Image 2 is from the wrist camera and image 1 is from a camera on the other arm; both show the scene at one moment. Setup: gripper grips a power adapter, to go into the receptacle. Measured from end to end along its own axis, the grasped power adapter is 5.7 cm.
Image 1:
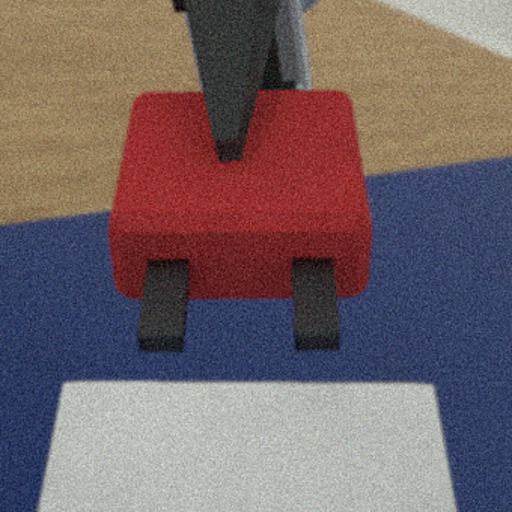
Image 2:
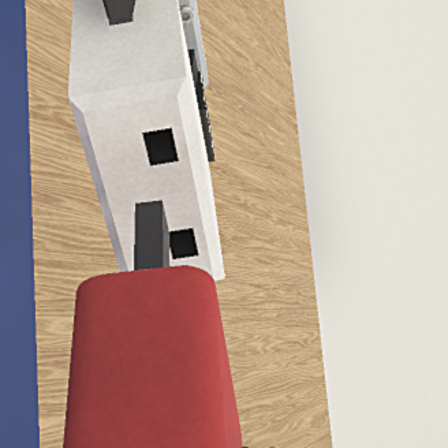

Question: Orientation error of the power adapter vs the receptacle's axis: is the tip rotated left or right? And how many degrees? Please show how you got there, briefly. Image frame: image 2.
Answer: Tip at (163, 265)
20 mm back along its center line: (165, 374)
If it were straight, that would be at (171, 373)
The difference has a component of 6.0 px left
At about 7.32 px/mm, that's 6.0 / 7.32 = 0.8 mm
Its back end leans asin(0.8 / 20) = 2° that way, so its tip points right
Answer: 2 degrees right

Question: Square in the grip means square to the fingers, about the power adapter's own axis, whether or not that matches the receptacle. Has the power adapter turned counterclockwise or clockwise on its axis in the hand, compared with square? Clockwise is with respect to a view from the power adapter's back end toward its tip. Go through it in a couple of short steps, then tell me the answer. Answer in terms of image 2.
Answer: Across its tip, its midline runs from (150, 266) to (176, 263)
Square in the fingers, that would run from (150, 265) to (176, 265)
So it's rolled about 8° counterclockwise
Answer: counterclockwise

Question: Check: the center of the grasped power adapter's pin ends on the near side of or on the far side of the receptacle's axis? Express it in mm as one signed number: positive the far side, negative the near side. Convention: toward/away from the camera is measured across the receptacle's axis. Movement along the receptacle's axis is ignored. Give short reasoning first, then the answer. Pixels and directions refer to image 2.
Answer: Image 2: tip at (163, 265), receptacle at (172, 197)
Image 1: tip at (239, 344), receptacle at (253, 403)
Let g be the gap along the axis, d the offset away from image 2's camera, and s the offset to the right in image 2
s ≈ -2.2 mm
In image 2 it looks 10.2 mm out along the axis: 0.68 g + 0.73 d + 0.01 s = 10.2
In image 1 it looks -2.0 mm across the axis (right is positive): -0.99 d - 0.11 s = -2.0
Solving: g = 12.6 mm, d = 2.3 mm
Answer: 2.3

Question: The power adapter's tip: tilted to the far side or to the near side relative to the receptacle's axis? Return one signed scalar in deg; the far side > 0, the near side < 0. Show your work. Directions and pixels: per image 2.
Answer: Tip at (163, 265)
20 mm back along its center line: (165, 374)
If it were straight, that would be at (171, 373)
The difference has a component of 0.5 px to the far side
At about 4.49 px/mm, that's 0.5 / 4.49 = 0.1 mm
Its back end leans asin(0.1 / 20) = 0° that way
Answer: 0
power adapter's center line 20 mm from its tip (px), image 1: (240, 253)
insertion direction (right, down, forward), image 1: [-0.01, 0.62, -0.78]
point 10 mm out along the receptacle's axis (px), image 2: (176, 241)
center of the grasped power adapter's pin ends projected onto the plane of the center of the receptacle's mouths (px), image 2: (159, 208)
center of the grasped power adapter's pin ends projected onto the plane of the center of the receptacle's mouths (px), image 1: (237, 415)

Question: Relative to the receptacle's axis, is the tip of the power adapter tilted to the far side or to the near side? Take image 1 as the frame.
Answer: near side
